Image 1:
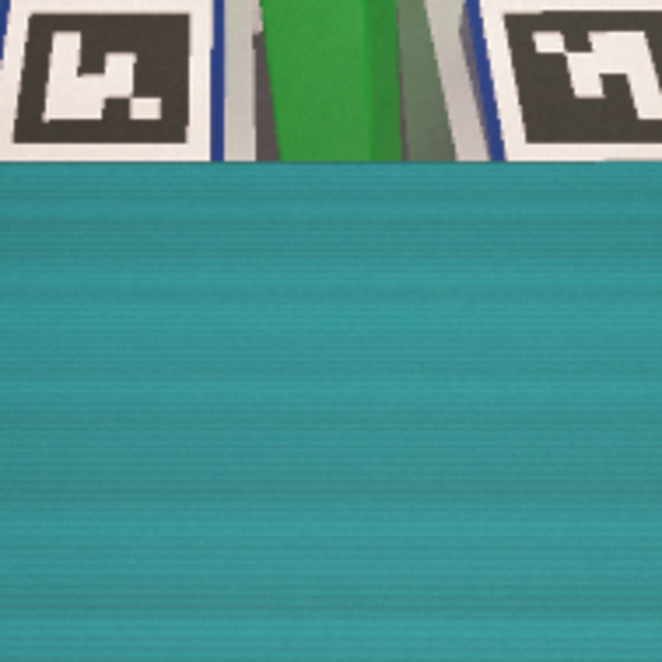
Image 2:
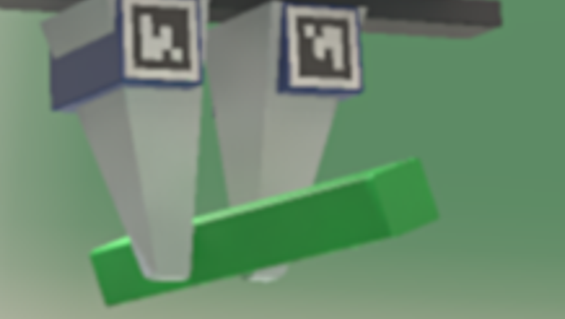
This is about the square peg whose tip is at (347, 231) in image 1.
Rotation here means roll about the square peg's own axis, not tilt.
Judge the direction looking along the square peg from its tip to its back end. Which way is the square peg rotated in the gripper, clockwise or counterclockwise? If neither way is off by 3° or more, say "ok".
Counterclockwise

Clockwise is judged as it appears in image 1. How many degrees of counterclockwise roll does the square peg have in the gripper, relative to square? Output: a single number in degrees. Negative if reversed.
-19

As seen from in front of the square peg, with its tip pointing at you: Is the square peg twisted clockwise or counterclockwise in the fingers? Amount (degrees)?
Counterclockwise, 19°

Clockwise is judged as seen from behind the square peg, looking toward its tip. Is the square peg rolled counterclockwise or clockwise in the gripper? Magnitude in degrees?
Clockwise, 19°
